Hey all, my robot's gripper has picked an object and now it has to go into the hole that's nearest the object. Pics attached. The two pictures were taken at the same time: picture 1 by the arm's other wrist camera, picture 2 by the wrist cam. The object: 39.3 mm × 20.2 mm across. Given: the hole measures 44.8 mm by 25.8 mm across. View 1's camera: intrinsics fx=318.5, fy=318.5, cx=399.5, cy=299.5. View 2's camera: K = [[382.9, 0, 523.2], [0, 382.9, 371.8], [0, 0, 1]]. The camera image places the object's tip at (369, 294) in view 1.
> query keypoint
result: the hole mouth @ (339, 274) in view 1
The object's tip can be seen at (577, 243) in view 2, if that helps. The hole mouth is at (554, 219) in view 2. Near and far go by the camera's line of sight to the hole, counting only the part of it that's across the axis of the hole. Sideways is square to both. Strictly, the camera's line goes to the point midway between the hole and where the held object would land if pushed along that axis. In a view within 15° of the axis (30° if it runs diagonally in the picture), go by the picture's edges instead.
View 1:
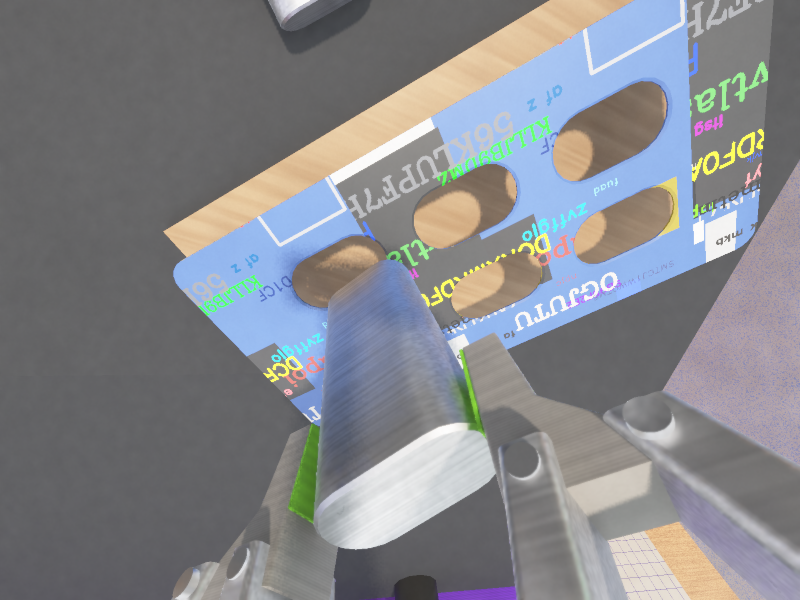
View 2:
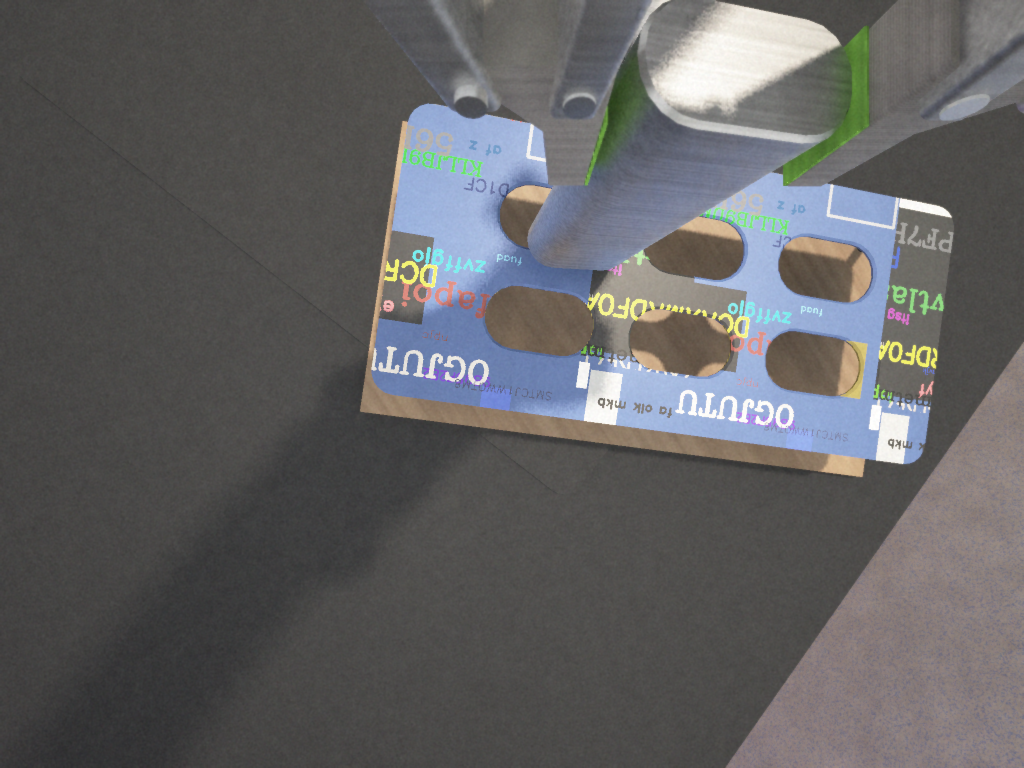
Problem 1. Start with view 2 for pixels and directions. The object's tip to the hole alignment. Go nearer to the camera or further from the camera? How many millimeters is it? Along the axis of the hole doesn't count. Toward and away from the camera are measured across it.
7 mm further
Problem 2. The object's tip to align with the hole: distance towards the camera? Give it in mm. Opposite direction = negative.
-7
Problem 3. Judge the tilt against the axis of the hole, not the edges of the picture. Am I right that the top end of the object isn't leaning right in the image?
No
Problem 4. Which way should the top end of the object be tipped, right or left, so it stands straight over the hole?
It should be tipped left.
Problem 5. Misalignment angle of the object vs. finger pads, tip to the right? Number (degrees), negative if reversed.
-10.9
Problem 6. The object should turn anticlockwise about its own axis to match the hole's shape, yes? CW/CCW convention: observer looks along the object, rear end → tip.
No
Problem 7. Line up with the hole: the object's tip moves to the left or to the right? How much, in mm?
12 mm left
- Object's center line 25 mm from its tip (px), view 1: (375, 323)
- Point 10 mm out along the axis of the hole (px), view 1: (337, 284)
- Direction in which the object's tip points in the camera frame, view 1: [-0.17, -0.43, 0.89]
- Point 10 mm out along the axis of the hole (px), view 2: (559, 209)
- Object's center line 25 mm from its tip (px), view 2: (602, 218)
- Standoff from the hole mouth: 9 mm
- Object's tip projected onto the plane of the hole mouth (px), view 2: (572, 250)
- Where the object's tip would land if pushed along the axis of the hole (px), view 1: (369, 285)
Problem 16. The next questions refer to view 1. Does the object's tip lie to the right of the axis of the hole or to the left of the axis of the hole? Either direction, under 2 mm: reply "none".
Right
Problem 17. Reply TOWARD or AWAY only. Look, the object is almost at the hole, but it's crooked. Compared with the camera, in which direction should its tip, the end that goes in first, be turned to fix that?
TOWARD
